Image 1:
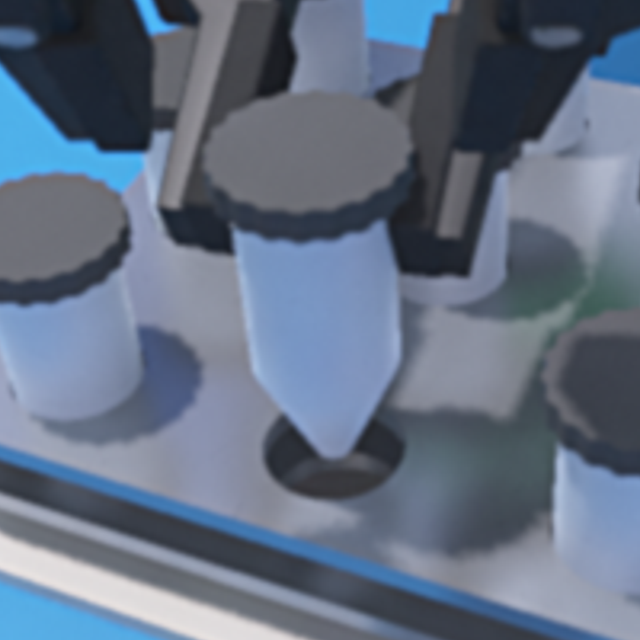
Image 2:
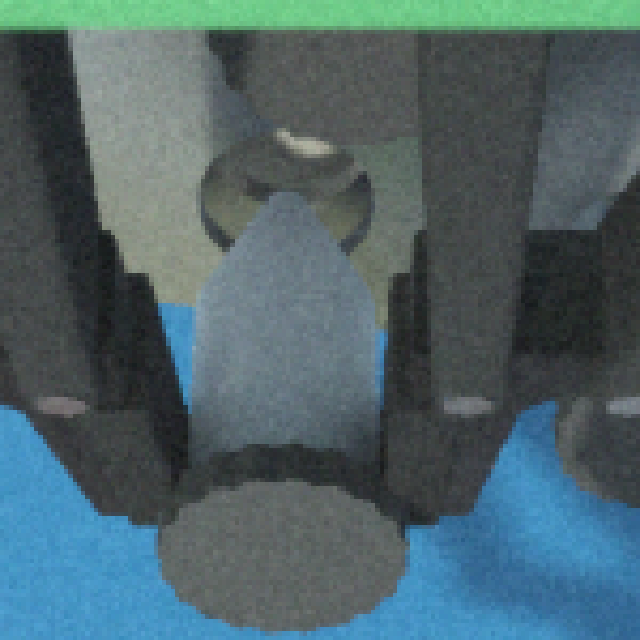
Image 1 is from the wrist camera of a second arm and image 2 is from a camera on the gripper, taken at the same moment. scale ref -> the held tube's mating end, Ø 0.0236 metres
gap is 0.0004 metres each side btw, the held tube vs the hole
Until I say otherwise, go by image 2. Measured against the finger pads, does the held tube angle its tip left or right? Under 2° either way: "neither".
neither
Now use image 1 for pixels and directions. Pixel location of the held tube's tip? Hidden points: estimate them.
(334, 445)
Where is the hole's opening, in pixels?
(333, 446)
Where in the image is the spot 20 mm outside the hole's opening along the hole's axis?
(325, 360)
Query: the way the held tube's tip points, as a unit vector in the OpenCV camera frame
[0.05, 0.73, 0.68]
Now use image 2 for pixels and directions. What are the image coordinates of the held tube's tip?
(287, 207)
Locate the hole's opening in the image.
(286, 206)
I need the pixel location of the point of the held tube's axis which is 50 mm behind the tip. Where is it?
(283, 489)
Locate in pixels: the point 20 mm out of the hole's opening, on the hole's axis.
(284, 310)
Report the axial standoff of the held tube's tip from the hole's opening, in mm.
0.2 mm
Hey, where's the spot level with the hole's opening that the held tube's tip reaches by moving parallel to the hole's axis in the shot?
(287, 206)
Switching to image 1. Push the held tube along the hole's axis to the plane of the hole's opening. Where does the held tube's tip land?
(334, 446)
